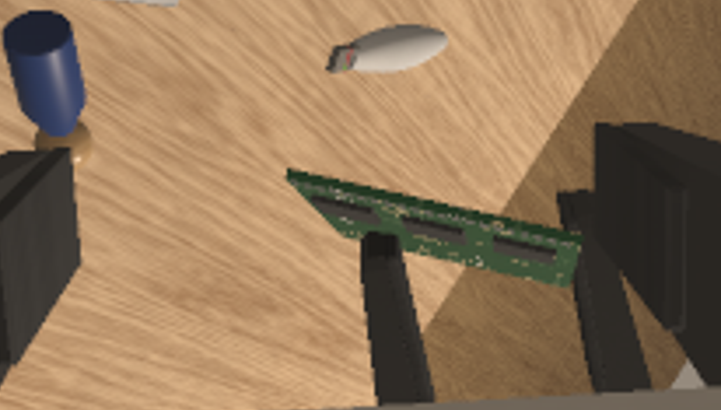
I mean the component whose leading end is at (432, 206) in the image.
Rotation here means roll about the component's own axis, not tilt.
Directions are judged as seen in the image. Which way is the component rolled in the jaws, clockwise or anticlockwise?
clockwise
